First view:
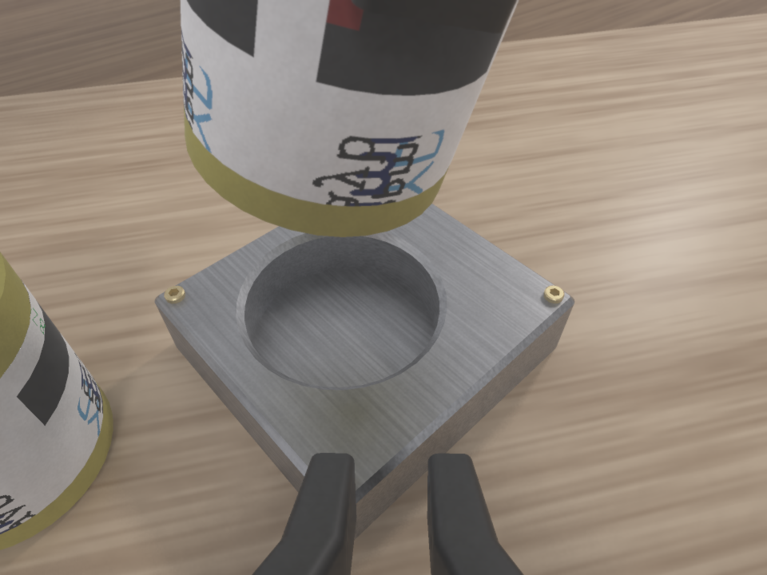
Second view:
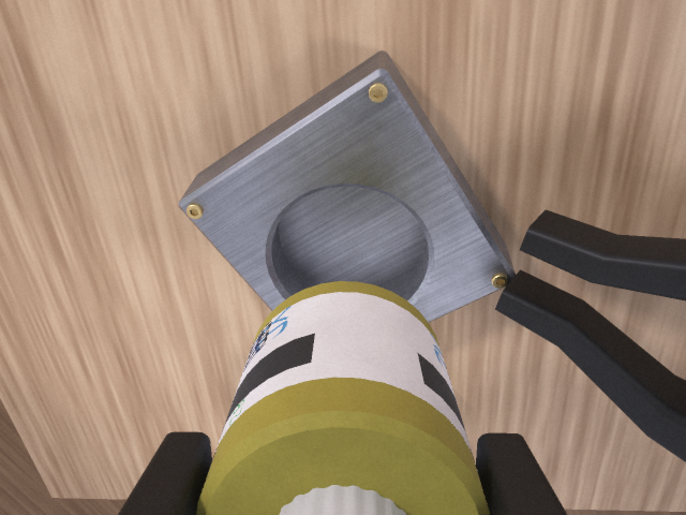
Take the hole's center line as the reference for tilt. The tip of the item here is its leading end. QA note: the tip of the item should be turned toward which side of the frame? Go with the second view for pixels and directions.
Right
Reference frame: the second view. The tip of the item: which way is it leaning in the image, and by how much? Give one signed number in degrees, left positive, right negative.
1.8°
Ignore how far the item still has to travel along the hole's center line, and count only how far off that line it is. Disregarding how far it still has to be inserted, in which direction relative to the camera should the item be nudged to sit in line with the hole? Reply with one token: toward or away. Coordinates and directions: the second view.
toward
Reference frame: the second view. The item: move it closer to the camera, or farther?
Closer
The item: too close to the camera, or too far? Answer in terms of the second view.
Too far
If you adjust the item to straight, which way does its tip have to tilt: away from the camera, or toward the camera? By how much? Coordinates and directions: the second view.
Toward the camera, 13.7 degrees
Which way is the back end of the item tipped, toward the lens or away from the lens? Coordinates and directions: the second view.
Toward the lens
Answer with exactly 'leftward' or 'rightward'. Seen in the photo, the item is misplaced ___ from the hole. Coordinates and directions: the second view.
rightward
